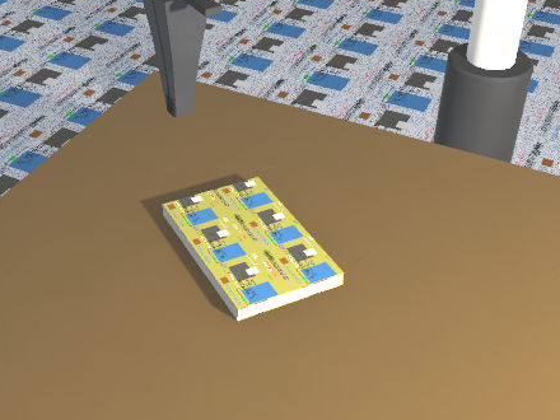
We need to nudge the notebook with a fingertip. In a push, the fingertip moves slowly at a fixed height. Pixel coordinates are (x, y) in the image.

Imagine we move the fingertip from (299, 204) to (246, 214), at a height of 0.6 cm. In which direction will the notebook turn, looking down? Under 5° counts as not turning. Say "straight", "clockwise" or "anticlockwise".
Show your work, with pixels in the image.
In the image, it goes mostly left.
The center of mass is at (248, 242).
The push's line passes above the center of mass.
Pushing left, above the center of mass, turns it counterclockwise.
Answer: anticlockwise
